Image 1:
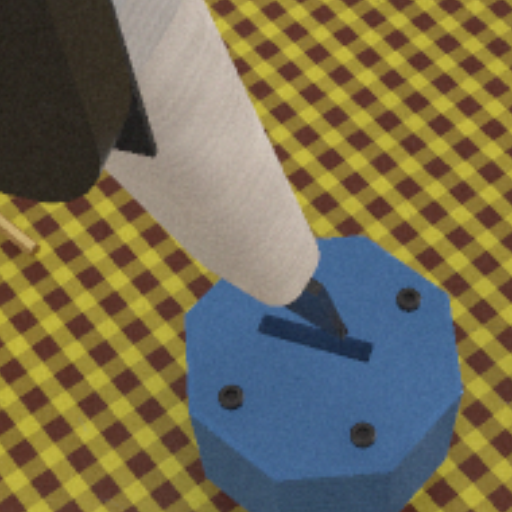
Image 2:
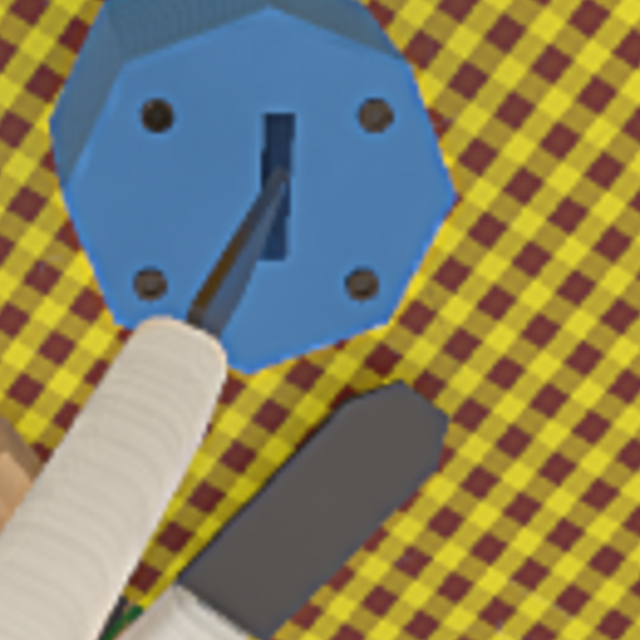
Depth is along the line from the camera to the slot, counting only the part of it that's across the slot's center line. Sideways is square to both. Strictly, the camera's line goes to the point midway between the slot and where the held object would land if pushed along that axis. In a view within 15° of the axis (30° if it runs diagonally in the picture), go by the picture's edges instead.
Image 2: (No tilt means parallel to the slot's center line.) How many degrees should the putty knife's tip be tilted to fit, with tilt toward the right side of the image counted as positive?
-21°

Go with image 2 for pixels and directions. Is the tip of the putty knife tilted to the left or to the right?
The tip is tilted to the right.

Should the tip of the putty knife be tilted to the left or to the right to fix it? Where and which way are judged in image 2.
The tip should be tilted to the left.

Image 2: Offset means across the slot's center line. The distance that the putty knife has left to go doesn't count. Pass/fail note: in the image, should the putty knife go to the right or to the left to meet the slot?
To the right

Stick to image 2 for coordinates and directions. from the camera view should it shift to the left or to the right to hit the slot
to the right

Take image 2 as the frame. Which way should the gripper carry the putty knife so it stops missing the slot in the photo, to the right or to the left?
It should carry it to the right.

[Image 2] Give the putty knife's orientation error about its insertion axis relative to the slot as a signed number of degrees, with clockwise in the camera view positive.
15°

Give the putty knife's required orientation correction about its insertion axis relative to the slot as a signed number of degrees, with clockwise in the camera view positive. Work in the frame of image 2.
-15°

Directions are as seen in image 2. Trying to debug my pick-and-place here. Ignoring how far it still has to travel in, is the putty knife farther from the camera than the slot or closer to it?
Closer
